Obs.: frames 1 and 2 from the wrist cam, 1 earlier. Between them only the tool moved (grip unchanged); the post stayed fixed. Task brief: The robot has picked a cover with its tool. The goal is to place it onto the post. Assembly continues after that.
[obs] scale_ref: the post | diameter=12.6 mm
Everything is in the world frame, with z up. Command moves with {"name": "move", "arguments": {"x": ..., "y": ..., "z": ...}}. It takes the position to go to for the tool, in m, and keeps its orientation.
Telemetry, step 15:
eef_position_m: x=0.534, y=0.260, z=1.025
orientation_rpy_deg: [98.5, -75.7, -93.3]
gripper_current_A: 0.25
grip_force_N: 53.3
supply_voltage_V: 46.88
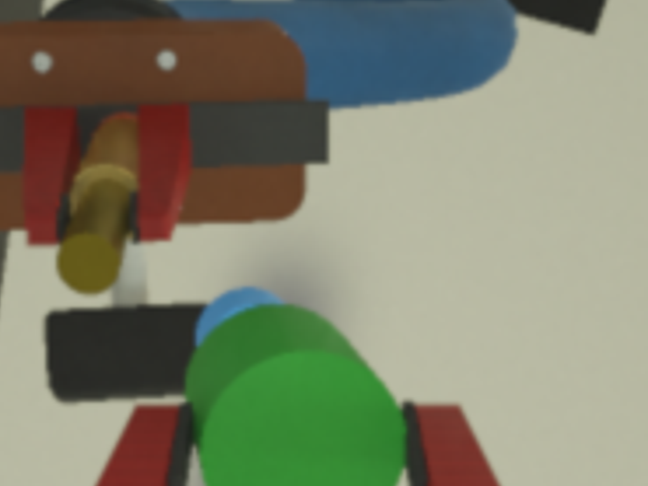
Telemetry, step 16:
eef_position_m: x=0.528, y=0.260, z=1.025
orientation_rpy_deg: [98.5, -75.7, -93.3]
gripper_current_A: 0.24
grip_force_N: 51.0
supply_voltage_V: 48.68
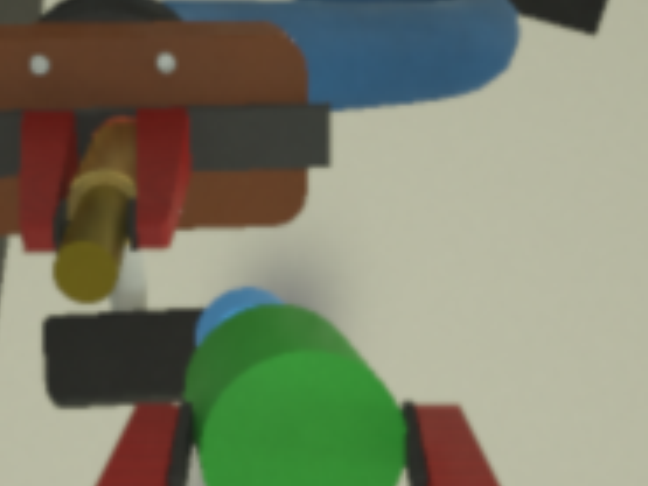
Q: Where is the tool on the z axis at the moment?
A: 1.025 m
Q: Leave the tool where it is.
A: {"name": "move", "arguments": {"x": 0.528, "y": 0.260, "z": 1.025}}
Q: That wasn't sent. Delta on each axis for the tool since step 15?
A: x=-0.006, y=0.000, z=0.000
